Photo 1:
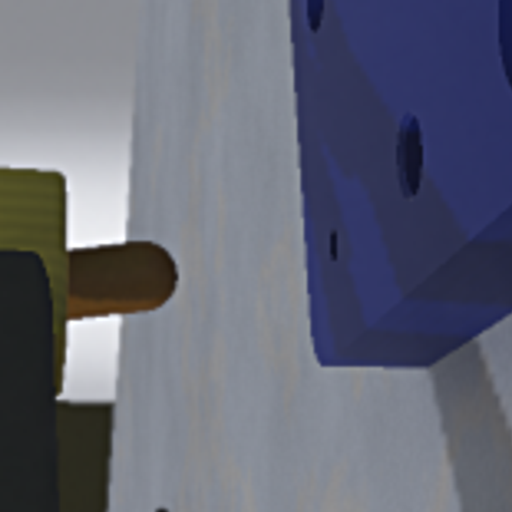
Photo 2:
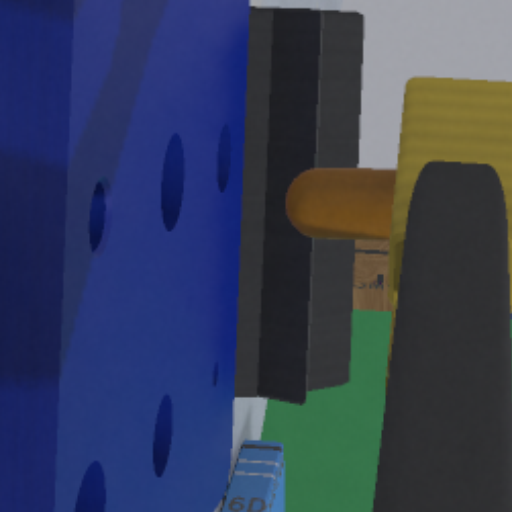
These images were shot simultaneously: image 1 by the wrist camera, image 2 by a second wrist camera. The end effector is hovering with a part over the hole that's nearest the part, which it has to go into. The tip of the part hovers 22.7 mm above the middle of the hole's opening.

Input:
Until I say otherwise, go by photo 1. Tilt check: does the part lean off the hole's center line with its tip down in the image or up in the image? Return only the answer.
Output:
up
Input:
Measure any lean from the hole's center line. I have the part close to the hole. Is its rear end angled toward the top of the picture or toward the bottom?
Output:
Bottom
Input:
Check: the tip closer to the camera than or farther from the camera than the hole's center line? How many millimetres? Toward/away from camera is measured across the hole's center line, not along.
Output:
1 mm farther
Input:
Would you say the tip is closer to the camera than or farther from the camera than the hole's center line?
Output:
farther
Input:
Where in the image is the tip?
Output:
(176, 271)
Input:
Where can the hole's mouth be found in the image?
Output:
(409, 155)
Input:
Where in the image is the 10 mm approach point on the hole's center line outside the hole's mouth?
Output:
(306, 154)
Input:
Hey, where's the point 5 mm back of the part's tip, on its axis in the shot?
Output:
(126, 277)
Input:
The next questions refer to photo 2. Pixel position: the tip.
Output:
(287, 202)
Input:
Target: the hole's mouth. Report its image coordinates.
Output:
(100, 216)
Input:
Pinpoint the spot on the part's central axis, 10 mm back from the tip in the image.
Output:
(382, 204)
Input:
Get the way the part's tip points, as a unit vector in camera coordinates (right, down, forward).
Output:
[-0.97, 0.01, 0.24]
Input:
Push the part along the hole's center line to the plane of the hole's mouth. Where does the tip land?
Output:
(72, 190)
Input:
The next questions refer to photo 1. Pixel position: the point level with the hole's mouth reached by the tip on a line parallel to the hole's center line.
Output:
(407, 275)
